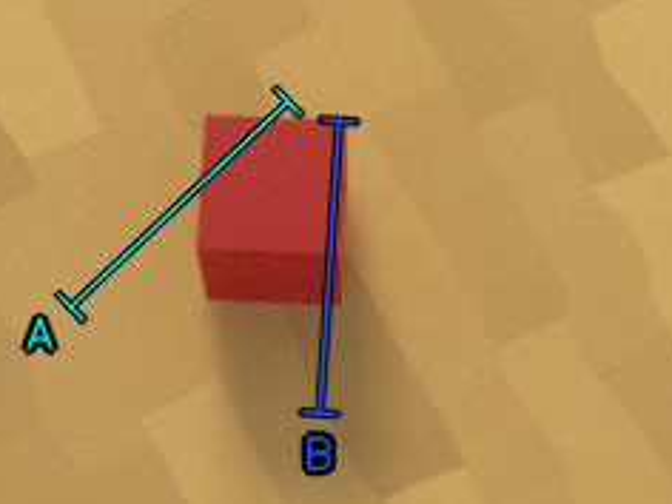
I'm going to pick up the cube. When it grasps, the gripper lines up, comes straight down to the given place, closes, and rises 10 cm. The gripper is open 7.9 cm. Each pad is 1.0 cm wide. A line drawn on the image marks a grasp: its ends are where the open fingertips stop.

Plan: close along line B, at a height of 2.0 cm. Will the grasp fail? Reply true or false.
false
